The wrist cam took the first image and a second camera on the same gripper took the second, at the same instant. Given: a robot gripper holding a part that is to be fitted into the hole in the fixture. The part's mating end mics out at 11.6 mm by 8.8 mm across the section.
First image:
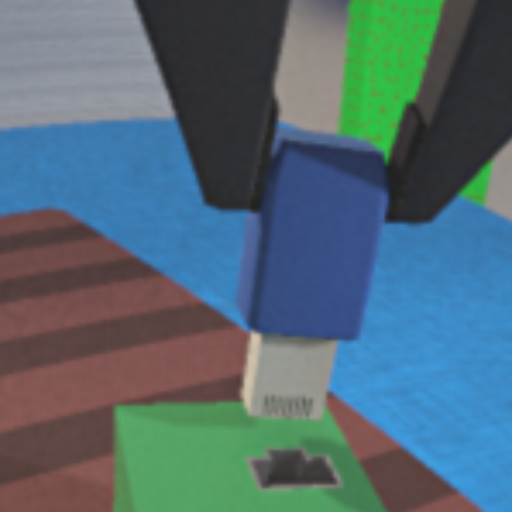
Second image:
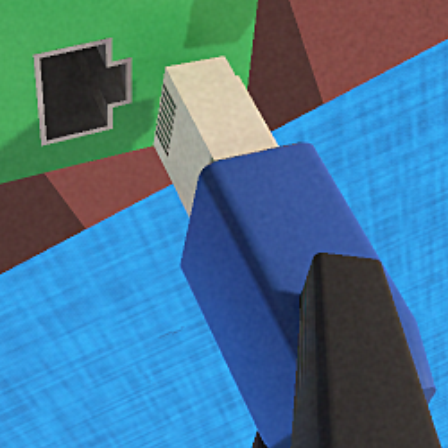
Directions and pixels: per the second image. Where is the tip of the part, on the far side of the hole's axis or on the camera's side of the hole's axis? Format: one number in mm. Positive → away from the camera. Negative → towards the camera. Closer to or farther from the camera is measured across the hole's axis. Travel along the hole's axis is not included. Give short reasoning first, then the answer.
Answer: The second image: tip at (187, 99), hole at (75, 93)
The first image: tip at (280, 408), hole at (294, 472)
Let g be the gap along the axis, d the offset away from the second image's camera, and s the offset to the right in the second image
s ≈ 10.4 mm
In the second image it looks 5.4 mm out along the axis: 0.73 g + 0.69 d - 0.04 s = 5.4
In the first image it looks -3.9 mm across the axis (right is positive): 0.76 d - 0.65 s = -3.9
Solving: g = 4.4 mm, d = 3.8 mm
=> 3.8
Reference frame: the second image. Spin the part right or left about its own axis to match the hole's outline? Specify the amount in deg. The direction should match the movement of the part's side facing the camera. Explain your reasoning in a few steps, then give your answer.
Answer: Across its tip, its midline runs from (148, 107) to (224, 92)
Matched to the hole, that would run from (148, 109) to (224, 90)
So it's rolled about 4° right
=> 4 degrees left
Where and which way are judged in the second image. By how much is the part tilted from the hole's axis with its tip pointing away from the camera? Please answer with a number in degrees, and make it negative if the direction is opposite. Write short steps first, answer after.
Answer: If it were straight, the part would be seen about 49° from end-on
It's seen about 52° from end-on
Its tail end leans 52 - 49 = 3° away from the camera, so its tip points towards the camera
=> -3
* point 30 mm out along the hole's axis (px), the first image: (325, 284)
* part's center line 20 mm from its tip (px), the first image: (301, 290)
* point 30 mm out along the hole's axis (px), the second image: (175, 313)
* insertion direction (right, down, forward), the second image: [-0.37, -0.77, 0.53]
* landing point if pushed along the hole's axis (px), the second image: (172, 72)
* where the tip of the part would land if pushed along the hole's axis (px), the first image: (277, 431)
